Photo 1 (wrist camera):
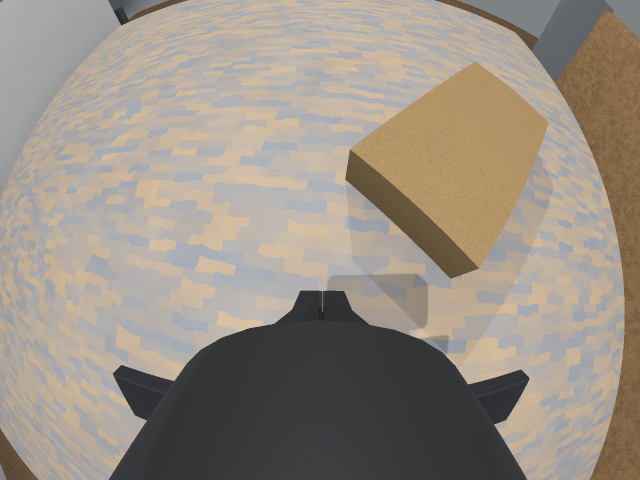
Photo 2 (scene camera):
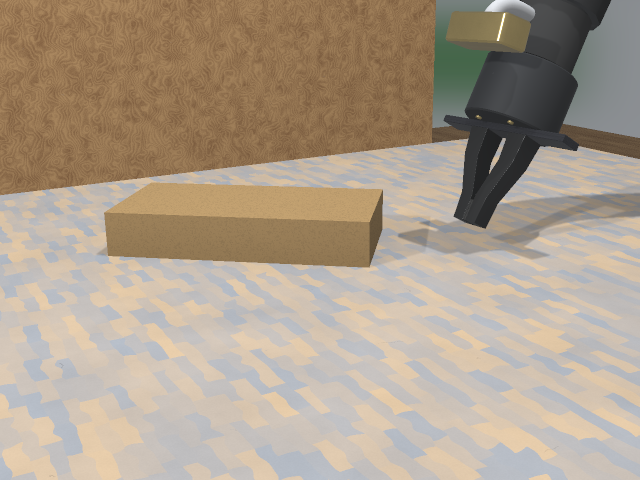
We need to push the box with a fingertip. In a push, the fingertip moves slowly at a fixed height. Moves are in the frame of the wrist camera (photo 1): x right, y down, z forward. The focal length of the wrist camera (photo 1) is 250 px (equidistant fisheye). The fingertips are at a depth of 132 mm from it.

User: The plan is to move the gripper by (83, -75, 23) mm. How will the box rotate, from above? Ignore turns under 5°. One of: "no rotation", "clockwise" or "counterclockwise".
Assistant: no rotation
